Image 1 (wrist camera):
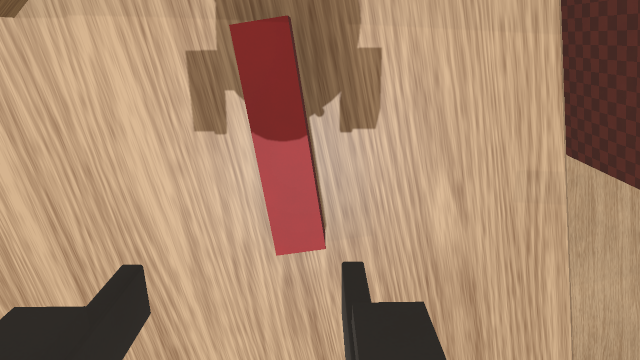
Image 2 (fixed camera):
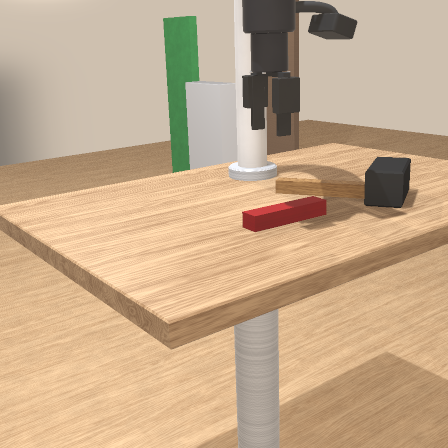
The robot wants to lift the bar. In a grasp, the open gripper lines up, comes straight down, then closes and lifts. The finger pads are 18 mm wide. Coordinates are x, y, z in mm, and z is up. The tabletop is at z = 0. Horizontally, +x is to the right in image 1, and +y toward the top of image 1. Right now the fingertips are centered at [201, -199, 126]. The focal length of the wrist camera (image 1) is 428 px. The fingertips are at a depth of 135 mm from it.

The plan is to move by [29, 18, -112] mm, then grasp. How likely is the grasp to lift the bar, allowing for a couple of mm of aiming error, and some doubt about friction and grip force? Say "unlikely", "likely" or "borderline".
unlikely
